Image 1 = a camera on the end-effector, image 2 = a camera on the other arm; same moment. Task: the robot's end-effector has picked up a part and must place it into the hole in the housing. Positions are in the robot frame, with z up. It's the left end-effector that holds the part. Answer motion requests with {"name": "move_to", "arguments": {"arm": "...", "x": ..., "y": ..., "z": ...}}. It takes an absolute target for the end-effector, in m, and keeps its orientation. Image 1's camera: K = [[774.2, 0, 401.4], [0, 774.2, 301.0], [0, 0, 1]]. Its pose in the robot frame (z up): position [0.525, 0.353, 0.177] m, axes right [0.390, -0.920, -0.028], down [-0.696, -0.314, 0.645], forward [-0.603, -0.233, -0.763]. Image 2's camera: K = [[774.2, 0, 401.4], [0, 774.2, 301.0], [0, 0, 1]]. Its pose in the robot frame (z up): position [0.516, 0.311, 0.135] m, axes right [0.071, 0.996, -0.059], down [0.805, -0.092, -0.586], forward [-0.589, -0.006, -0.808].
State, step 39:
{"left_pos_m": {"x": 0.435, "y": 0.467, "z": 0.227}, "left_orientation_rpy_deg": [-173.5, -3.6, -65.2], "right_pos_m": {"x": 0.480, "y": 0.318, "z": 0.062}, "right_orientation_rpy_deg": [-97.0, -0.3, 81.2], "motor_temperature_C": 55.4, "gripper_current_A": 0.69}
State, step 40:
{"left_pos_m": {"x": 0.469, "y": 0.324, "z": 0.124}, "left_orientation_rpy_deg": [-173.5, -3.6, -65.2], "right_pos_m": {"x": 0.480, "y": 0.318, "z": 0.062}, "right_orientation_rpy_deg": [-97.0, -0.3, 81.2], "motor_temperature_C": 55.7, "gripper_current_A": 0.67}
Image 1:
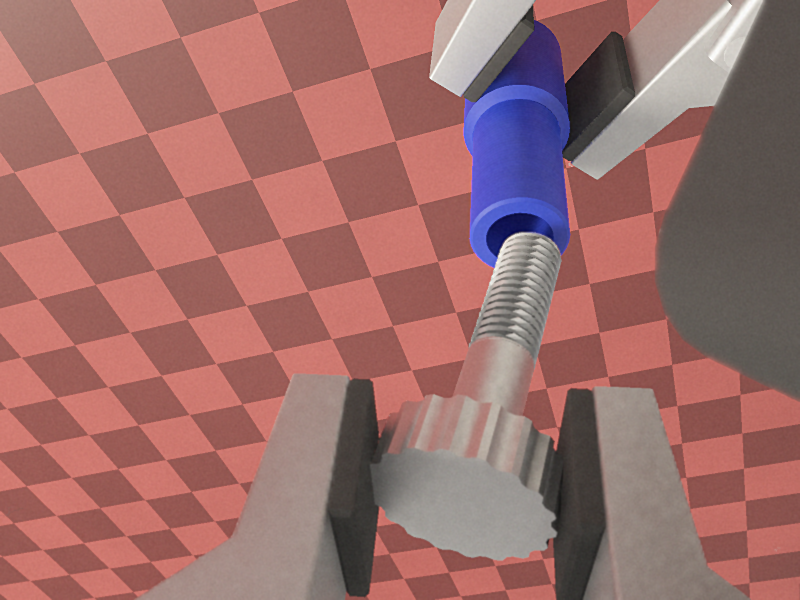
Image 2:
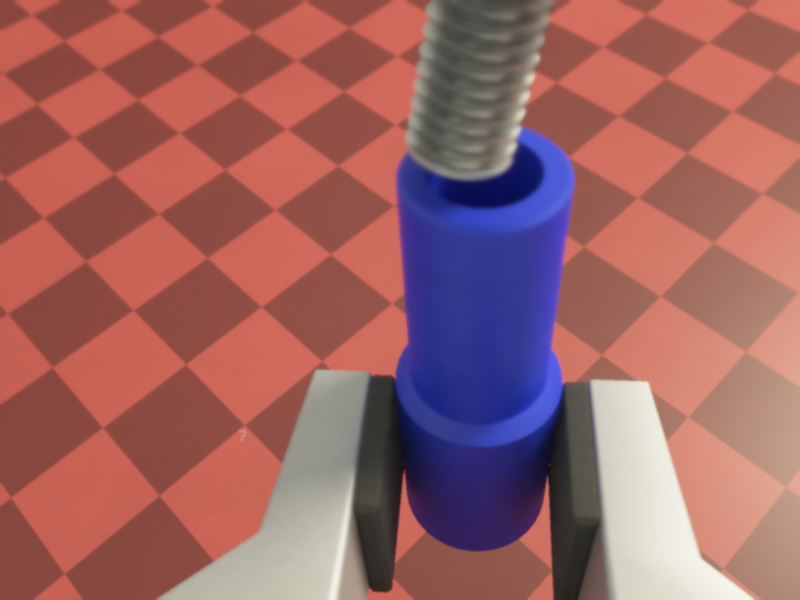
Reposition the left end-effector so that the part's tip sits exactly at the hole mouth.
{"name": "move_to", "arguments": {"arm": "left", "x": 0.470, "y": 0.326, "z": 0.122}}
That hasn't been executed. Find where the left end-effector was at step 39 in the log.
{"x": 0.435, "y": 0.467, "z": 0.227}
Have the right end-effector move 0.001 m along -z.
{"name": "move_to", "arguments": {"arm": "right", "x": 0.480, "y": 0.318, "z": 0.061}}
